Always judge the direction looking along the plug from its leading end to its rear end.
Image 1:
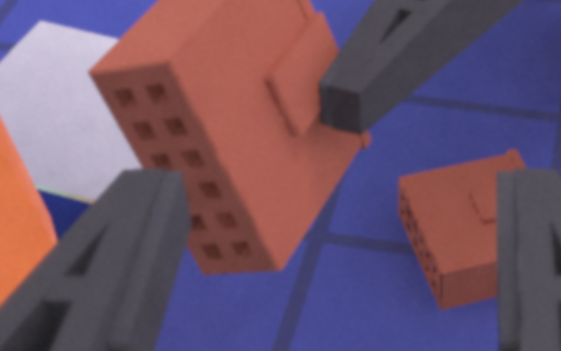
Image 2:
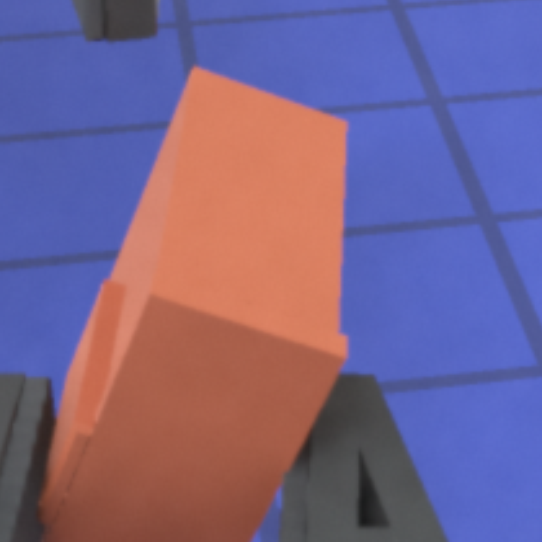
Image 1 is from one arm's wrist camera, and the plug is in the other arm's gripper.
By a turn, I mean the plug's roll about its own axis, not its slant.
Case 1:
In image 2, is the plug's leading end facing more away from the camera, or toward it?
Away
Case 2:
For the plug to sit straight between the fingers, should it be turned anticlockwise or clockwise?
Clockwise
